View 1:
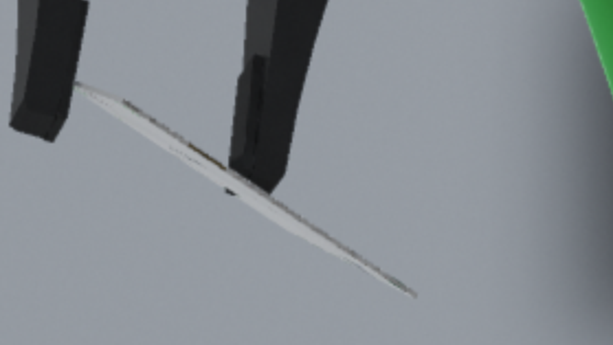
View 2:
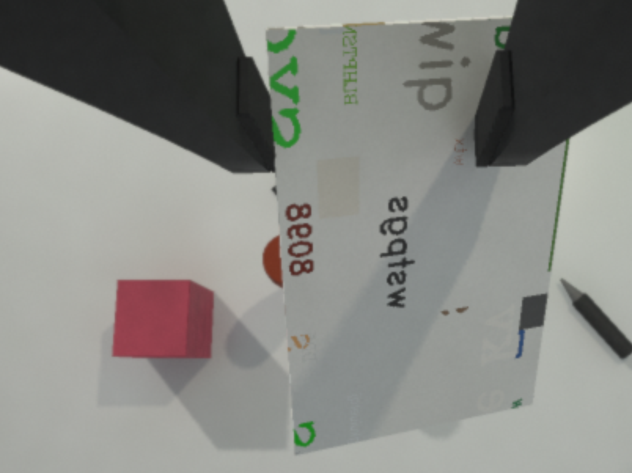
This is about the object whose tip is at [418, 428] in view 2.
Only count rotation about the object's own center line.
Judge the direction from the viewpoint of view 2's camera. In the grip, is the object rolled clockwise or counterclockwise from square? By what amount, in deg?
17° counterclockwise
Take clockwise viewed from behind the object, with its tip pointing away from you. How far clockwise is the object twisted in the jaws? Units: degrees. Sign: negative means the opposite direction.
-17
